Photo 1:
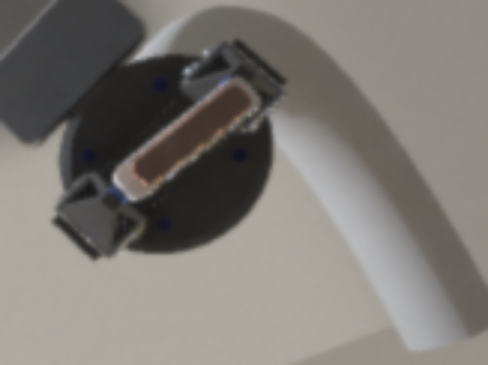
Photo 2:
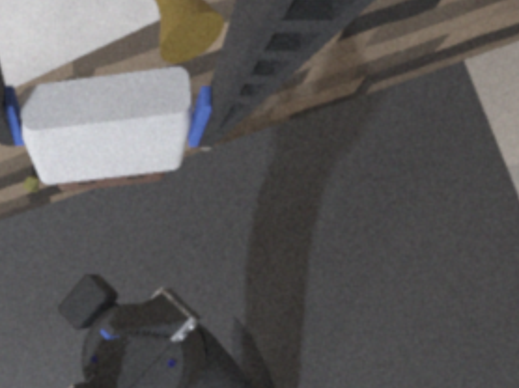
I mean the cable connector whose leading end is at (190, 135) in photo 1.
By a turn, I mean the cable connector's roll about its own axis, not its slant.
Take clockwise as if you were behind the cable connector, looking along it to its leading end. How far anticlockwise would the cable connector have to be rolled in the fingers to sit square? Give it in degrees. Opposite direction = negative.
-6

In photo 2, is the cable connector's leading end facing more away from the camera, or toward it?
away

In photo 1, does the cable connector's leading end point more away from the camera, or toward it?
toward

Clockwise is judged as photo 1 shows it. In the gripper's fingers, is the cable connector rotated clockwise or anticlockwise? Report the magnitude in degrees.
clockwise, 6°
